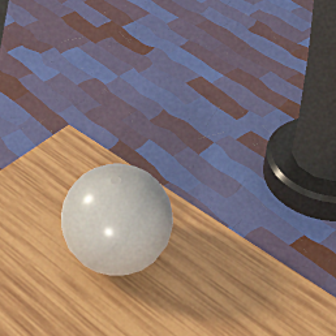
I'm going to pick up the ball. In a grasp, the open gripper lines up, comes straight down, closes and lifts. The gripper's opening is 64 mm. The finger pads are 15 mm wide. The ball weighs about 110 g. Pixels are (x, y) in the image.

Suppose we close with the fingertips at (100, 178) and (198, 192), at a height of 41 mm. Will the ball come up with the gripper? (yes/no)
no
